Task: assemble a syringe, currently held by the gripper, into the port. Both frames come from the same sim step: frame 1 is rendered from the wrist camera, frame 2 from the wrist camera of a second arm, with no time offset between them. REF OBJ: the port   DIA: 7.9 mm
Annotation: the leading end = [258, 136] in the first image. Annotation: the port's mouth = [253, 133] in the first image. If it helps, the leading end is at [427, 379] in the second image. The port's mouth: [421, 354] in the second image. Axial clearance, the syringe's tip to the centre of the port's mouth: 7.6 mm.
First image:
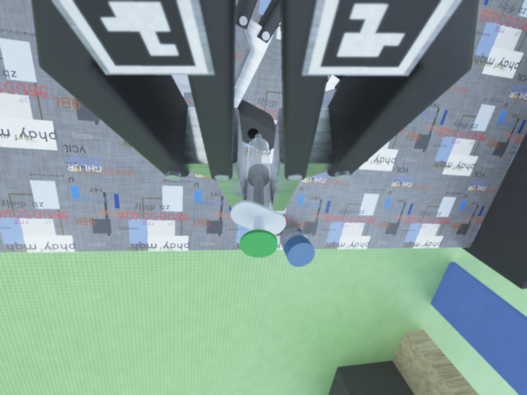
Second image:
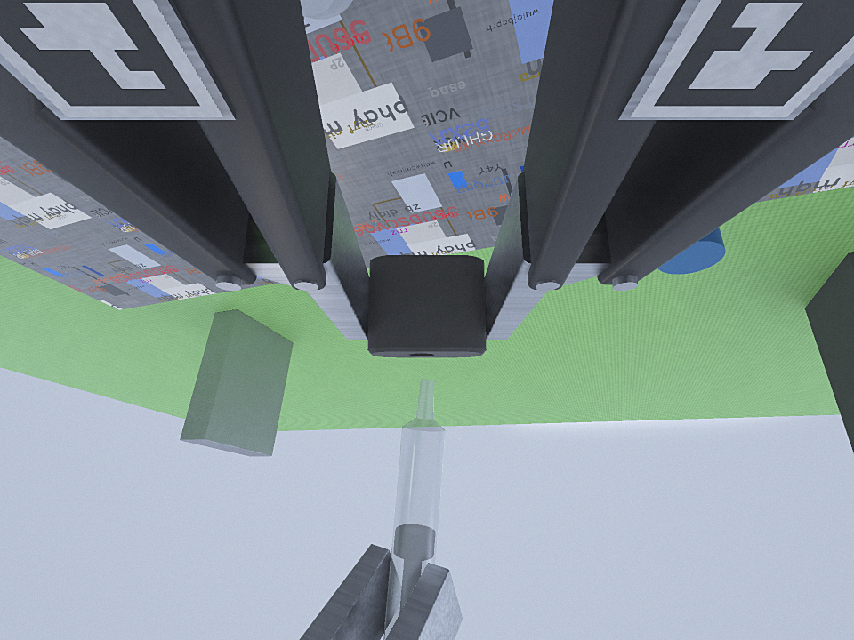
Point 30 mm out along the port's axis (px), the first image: [257, 155]
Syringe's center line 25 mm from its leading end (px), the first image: [258, 155]
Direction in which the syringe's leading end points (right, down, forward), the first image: [-0.02, -0.63, 0.77]
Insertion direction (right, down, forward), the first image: [-0.12, -0.62, 0.78]
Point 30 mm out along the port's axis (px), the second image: [421, 455]
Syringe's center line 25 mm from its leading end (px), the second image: [420, 465]
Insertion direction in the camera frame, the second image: [0.00, -0.98, 0.19]
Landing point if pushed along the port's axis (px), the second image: [427, 353]
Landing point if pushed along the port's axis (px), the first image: [257, 131]
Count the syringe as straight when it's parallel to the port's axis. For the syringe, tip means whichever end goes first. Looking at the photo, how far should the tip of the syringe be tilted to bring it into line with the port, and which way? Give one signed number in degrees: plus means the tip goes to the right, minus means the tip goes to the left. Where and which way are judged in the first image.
-6°
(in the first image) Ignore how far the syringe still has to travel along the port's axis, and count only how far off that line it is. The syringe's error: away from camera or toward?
Toward the camera.
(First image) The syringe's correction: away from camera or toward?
Away from the camera.
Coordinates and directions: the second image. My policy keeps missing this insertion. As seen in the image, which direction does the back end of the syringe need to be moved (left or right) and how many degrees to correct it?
Right, 5 degrees
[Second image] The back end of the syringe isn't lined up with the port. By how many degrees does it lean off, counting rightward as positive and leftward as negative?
-5°
